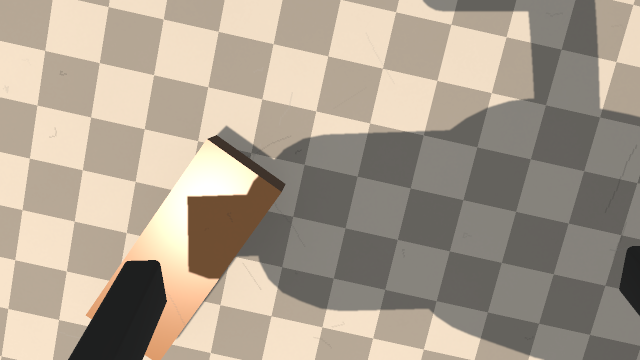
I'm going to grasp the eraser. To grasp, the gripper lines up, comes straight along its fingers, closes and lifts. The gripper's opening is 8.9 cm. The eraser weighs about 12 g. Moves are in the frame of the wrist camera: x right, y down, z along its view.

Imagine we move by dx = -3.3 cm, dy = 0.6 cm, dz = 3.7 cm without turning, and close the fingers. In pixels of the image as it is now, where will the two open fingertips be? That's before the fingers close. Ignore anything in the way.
[78, 276] and [418, 267]

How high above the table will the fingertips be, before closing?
0.6 cm

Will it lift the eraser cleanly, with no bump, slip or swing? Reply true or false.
true

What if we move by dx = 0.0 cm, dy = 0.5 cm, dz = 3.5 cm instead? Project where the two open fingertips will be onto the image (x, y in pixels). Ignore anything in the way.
[201, 275] and [549, 266]
